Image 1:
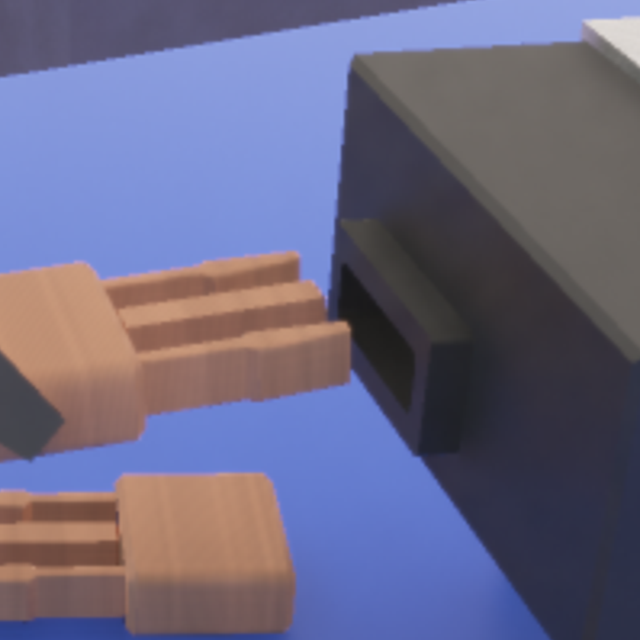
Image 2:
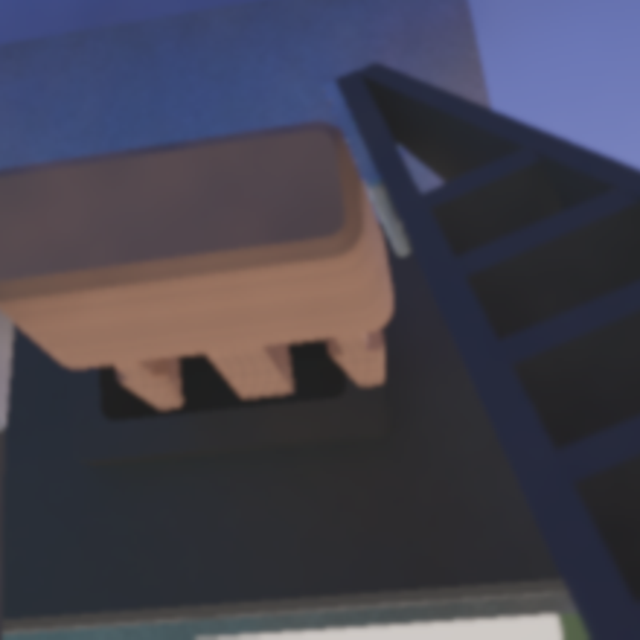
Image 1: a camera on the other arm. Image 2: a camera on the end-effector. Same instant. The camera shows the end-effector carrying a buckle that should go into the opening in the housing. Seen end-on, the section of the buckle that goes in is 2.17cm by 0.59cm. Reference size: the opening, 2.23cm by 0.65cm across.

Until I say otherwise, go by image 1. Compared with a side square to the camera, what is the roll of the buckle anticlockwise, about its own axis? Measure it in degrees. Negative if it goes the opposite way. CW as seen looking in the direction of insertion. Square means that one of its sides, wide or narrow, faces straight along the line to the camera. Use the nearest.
-26
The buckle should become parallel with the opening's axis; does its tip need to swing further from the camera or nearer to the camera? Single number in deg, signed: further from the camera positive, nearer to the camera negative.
4
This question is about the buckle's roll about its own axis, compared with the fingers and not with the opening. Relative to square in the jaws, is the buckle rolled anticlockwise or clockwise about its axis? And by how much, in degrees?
Clockwise, 15°
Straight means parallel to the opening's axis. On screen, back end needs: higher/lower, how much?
Higher, 4°
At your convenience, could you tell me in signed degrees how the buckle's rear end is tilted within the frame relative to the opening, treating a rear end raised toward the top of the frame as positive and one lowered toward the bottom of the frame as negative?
-4°
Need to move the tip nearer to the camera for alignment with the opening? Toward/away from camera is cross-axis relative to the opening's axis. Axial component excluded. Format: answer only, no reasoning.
Yes
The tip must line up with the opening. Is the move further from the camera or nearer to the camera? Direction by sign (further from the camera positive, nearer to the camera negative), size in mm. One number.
-4.3
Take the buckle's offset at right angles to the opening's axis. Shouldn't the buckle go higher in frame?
No
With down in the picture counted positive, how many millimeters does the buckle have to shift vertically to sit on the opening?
2.3 mm
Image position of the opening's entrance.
(374, 335)
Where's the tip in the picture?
(322, 315)
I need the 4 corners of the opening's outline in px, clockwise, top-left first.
(342, 258), (416, 354), (409, 417), (336, 318)
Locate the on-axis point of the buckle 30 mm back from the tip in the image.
(24, 361)
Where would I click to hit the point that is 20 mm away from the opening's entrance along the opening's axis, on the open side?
(176, 351)
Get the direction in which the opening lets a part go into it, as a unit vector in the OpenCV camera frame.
[0.97, -0.12, 0.20]
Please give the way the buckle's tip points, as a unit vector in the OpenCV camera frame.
[0.98, -0.18, 0.12]
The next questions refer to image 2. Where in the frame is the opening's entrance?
(218, 370)
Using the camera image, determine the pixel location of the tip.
(264, 360)
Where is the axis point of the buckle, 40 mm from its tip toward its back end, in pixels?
(156, 206)
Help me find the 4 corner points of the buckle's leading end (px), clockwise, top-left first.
(152, 338), (372, 310), (384, 383), (157, 409)
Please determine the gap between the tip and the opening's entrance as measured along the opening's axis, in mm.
3.8 mm
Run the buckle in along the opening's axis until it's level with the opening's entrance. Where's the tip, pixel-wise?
(273, 366)
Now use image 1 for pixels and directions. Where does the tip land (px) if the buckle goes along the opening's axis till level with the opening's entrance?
(358, 312)
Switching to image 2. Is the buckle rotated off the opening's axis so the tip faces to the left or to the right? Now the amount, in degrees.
Left, 1°
